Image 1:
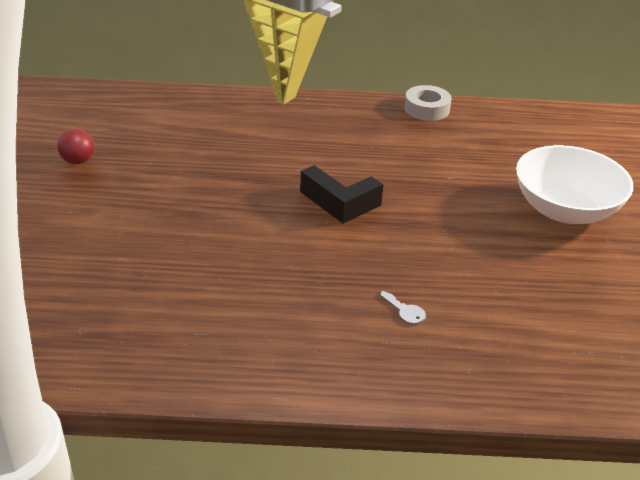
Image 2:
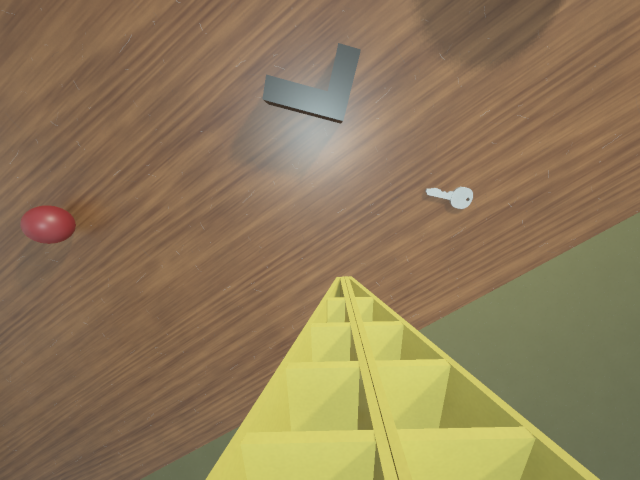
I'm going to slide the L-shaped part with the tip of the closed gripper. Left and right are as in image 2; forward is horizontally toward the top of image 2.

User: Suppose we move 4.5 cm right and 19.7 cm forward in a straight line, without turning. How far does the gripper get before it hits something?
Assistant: All the way
